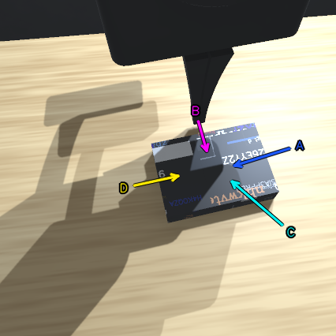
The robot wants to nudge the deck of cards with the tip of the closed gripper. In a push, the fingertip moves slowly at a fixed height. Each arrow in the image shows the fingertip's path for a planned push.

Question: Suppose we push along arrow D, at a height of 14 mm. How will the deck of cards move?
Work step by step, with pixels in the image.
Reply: The push goes from [134, 185] to [178, 176].
In the image, it goes mostly right.
The center of mass is at [212, 171].
The push's line passes through the center of mass.
Pushing right, through the center of mass, slides it with almost no turn.
Answer: It slides along with almost no turn.
